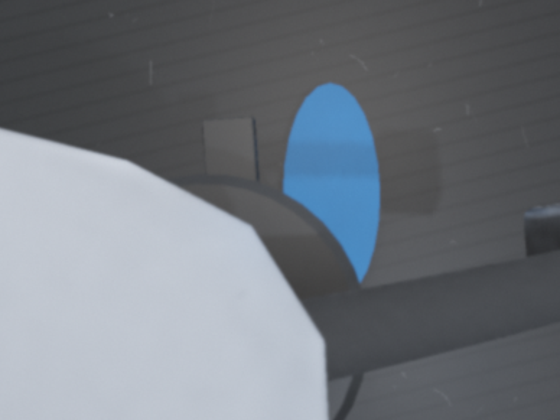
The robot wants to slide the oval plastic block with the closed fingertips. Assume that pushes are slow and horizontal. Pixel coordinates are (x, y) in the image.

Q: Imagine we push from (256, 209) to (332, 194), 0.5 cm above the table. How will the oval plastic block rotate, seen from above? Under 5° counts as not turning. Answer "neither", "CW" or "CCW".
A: neither
